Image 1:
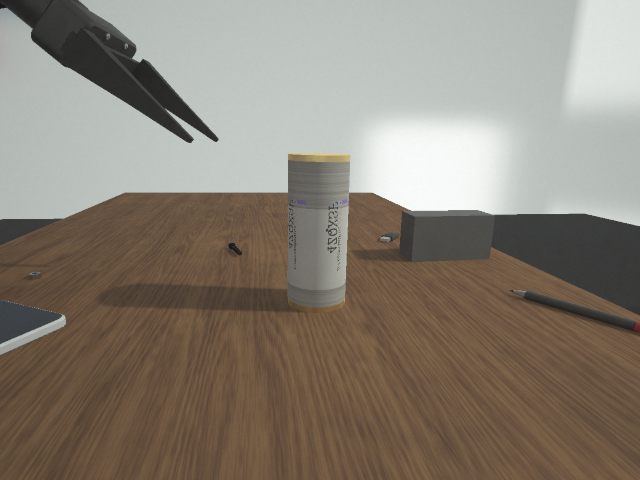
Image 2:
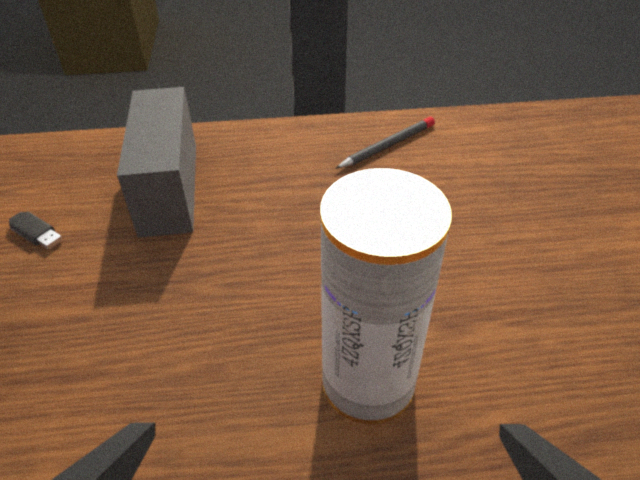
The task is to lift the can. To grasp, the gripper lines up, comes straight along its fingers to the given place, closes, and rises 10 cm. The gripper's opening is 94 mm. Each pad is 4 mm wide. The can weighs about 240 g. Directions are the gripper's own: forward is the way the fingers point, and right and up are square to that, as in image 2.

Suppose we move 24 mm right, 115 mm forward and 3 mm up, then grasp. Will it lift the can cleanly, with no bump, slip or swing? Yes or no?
Yes
